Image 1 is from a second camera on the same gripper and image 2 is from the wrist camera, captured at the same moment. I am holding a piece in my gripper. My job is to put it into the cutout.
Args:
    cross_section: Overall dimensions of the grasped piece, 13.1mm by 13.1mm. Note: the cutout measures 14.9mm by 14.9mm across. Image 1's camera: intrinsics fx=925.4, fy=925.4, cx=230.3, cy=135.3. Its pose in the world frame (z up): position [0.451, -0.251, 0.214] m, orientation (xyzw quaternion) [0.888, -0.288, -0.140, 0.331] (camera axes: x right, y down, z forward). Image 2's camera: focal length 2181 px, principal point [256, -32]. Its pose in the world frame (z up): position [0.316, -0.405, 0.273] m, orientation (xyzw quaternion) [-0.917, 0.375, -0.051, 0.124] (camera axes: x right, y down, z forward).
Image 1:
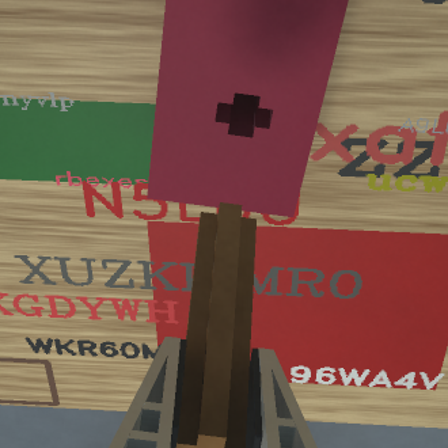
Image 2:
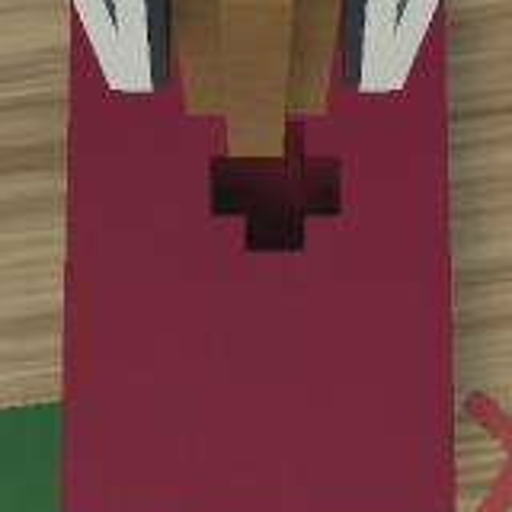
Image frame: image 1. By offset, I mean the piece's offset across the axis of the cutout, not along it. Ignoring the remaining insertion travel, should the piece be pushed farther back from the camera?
Yes.

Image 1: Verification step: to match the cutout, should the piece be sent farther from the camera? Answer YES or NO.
YES

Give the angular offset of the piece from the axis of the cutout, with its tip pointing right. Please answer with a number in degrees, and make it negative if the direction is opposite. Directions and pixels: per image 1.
0
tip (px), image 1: [227, 222]
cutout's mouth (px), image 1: [243, 115]
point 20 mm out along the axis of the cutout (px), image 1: [240, 167]
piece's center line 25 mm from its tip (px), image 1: [220, 309]
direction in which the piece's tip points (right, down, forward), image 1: [0.06, -0.67, 0.74]
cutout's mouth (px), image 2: [274, 185]
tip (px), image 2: [255, 89]
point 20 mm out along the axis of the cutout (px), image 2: [276, 153]
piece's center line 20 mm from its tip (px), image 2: [255, 41]
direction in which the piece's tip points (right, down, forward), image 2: [0.00, 0.26, 0.96]
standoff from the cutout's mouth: 41.4 mm
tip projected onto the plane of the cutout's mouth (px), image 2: [255, 166]
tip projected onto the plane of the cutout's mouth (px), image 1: [236, 108]

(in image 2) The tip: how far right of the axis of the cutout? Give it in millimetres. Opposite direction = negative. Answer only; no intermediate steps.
-2.2

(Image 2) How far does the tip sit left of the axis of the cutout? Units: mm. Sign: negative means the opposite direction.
2.2

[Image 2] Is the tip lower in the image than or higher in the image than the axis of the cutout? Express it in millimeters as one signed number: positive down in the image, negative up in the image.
-2.2

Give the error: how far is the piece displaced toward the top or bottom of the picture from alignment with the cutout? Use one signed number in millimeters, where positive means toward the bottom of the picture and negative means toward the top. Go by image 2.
-2.2 mm
